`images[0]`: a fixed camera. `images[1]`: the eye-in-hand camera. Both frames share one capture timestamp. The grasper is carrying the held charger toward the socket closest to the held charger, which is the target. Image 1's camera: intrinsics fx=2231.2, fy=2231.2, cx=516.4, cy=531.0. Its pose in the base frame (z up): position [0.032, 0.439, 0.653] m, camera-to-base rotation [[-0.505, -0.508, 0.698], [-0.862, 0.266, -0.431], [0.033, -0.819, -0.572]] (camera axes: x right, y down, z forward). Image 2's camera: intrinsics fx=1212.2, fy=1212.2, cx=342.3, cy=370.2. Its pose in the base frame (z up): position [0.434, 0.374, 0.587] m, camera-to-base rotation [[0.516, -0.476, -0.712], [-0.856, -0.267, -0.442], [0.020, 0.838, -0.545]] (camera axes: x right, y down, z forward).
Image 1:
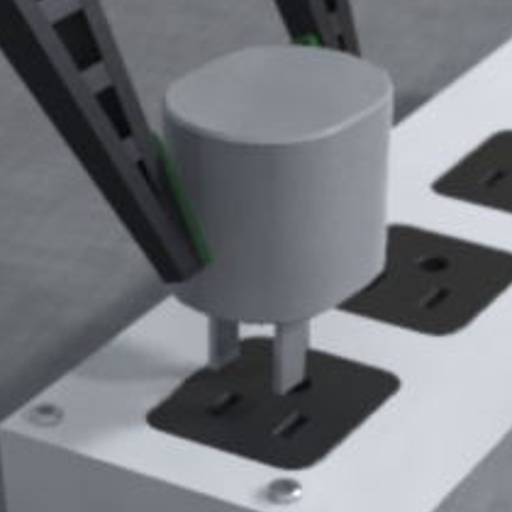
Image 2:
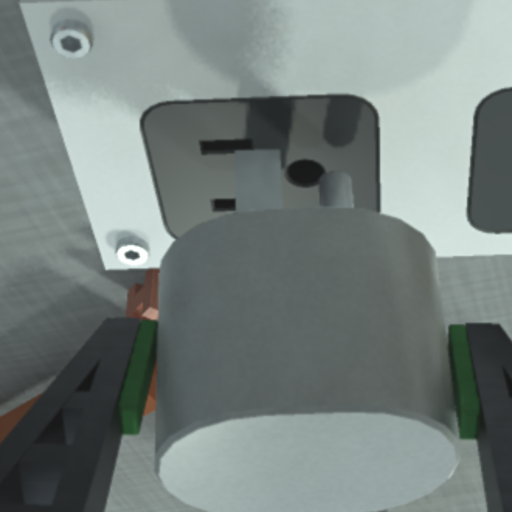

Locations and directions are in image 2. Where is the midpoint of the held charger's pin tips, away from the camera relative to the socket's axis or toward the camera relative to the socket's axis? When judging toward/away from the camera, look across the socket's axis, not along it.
toward

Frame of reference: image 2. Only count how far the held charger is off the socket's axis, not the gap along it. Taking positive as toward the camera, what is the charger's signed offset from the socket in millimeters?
+3.2 mm

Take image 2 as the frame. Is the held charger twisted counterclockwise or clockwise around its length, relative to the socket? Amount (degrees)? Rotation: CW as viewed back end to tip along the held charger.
clockwise, 3.2 degrees

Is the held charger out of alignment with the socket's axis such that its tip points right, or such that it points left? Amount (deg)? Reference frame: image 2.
left, 2.2 degrees

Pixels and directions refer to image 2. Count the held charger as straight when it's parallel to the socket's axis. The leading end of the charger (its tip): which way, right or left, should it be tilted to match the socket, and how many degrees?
Right, 2.2°

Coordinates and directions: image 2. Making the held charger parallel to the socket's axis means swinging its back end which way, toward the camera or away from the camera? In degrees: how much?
toward, 1.4 degrees
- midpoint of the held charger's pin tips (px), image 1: (274, 362)
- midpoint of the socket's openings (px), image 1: (275, 399)
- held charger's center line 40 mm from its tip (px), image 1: (277, 133)
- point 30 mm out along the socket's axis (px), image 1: (269, 232)
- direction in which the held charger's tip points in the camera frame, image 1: [-0.07, 0.83, 0.55]
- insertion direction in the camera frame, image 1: [-0.03, 0.82, 0.57]
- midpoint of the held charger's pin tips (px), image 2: (294, 180)
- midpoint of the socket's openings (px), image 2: (265, 175)
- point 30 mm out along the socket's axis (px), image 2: (262, 340)
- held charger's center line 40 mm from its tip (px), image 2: (306, 419)
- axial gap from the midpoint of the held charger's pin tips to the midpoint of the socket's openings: 3.7 mm
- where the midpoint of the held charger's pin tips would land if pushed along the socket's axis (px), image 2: (294, 161)
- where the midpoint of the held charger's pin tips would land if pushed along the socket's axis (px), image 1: (274, 382)

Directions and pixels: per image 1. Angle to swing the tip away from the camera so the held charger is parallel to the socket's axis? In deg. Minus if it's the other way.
0.9
